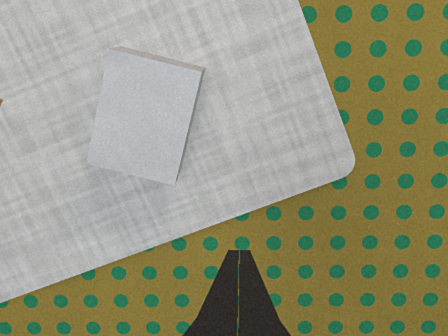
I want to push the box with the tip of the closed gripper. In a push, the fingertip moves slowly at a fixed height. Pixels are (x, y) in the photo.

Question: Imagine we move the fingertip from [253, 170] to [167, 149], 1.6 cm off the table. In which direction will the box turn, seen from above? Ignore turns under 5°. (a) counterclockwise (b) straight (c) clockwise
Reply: c
